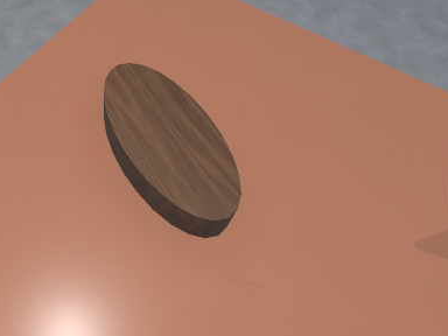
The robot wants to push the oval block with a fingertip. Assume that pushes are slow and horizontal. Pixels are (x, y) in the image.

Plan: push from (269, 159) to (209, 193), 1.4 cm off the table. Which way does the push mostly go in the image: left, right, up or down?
left

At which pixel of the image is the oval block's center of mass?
(164, 143)

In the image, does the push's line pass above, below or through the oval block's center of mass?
Below it

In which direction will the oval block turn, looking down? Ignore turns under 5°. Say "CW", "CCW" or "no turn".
CW
